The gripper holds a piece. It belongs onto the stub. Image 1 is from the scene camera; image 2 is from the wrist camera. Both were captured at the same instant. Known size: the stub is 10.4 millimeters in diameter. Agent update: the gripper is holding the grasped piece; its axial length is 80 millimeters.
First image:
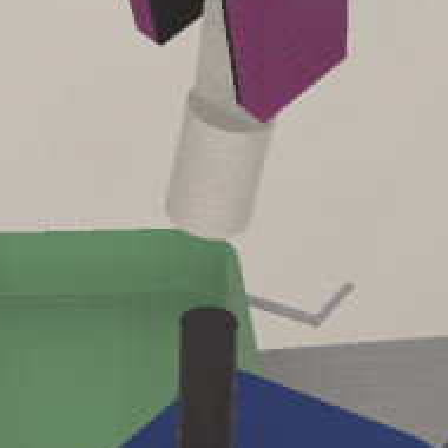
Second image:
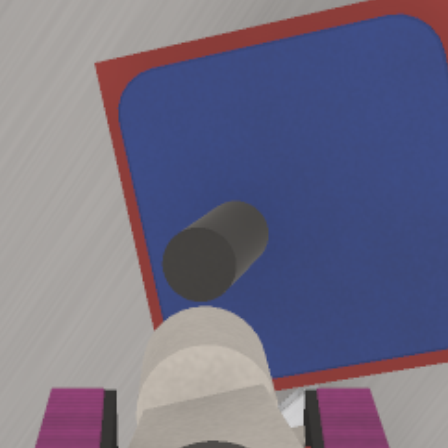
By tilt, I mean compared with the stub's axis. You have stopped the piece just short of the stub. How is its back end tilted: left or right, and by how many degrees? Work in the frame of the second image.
Right, 11.9°

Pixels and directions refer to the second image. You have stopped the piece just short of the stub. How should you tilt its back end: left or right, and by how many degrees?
Left, 11.9°

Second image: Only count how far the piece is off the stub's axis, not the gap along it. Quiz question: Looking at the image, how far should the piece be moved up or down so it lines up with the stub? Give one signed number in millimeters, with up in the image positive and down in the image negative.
+7 mm

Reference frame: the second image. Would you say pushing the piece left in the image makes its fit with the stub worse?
No
